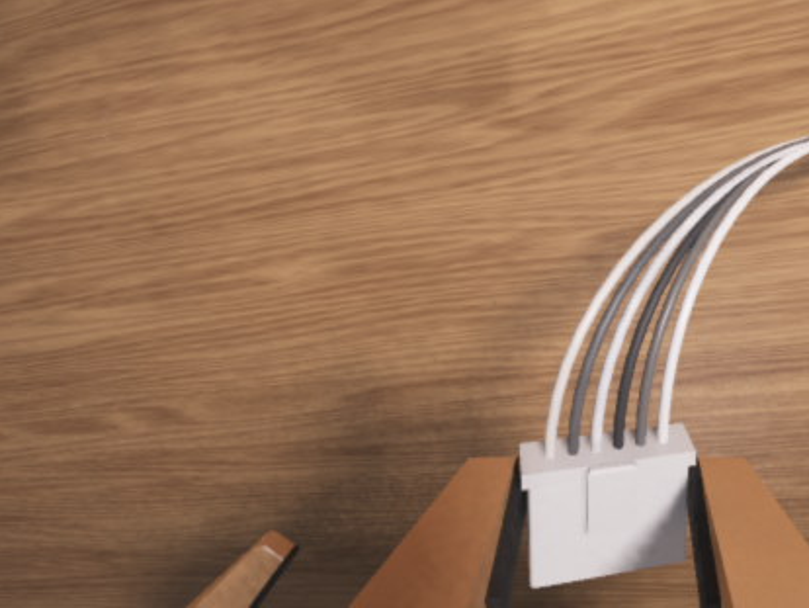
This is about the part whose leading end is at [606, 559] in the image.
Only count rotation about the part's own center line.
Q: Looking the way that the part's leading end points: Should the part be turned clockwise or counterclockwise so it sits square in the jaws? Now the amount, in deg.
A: Clockwise, 12 degrees
